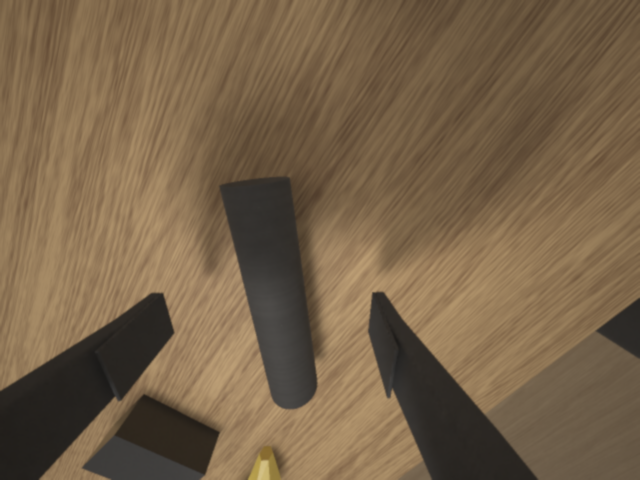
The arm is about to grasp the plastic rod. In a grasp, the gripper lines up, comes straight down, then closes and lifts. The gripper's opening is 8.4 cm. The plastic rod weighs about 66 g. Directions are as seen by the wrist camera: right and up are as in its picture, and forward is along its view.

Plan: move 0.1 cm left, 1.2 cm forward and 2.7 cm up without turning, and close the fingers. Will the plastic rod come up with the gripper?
Yes.
